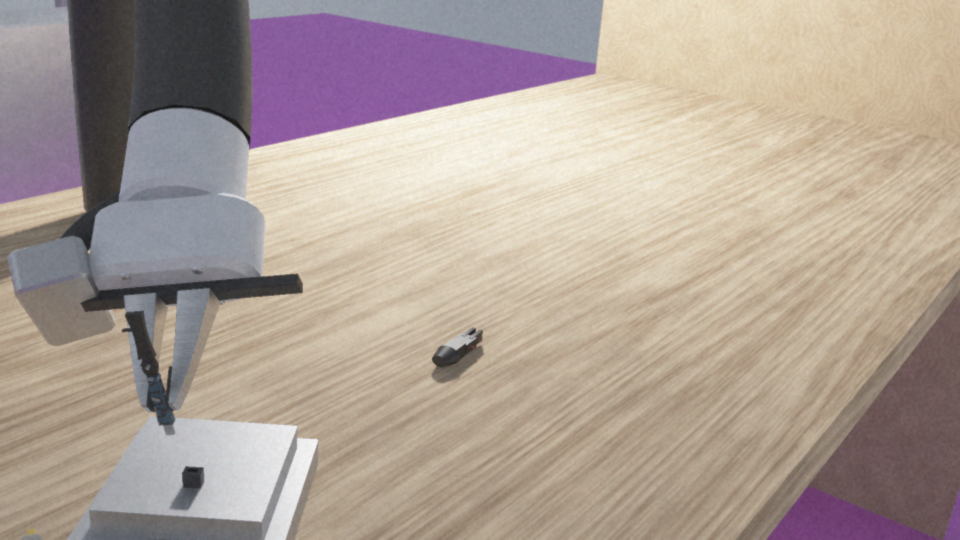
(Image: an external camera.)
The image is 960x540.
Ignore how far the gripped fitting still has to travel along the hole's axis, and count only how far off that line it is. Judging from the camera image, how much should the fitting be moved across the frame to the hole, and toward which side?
9 mm toward the right
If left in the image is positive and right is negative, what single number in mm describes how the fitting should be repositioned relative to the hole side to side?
-9 mm
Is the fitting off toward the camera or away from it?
away
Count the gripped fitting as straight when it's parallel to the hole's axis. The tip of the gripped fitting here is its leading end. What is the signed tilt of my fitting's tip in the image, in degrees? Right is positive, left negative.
10°
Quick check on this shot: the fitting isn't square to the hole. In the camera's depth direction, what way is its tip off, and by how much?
Away from the camera, 2°
